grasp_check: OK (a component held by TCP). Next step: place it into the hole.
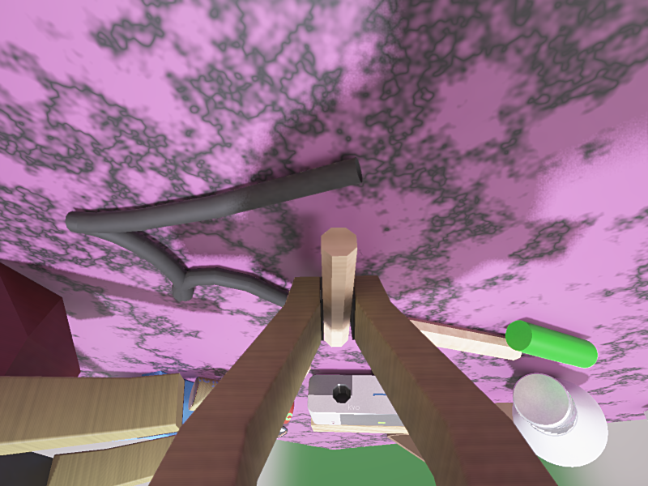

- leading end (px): [336, 335]
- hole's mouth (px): [341, 393]
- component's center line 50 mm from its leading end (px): [338, 271]
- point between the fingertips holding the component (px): [336, 296]
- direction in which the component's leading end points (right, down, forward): [0.01, 0.59, 0.80]
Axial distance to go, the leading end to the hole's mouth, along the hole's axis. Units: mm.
Unclear from nearly end-on: about 64 to 88 mm. A look from the side would settle it.
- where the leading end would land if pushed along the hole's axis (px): [340, 388]
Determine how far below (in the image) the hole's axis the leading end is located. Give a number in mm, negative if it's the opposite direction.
-3
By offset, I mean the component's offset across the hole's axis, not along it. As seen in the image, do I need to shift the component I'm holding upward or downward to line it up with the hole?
downward
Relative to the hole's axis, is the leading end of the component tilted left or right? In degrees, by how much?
left, 2.5°
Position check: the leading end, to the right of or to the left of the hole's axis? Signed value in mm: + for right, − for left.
-1
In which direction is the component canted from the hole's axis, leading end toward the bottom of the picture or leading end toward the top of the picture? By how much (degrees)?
up, 0.1°
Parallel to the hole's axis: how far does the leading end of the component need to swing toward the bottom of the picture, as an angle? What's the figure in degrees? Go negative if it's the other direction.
0.1
